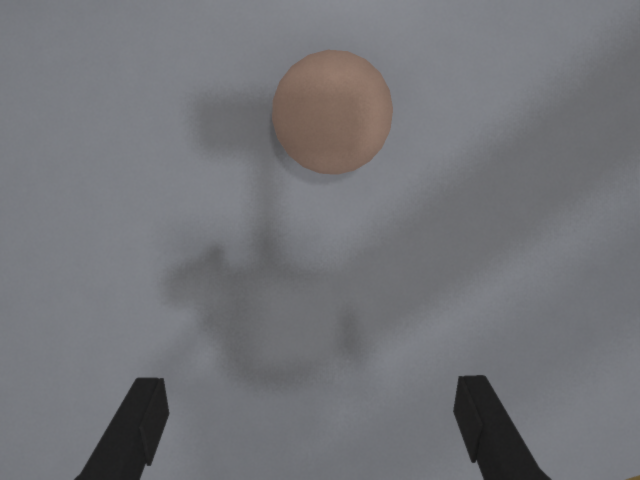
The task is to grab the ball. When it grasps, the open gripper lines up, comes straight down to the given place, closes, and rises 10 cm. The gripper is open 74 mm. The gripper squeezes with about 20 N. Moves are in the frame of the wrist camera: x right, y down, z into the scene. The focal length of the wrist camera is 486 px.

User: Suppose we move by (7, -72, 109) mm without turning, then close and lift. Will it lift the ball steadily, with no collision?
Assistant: No
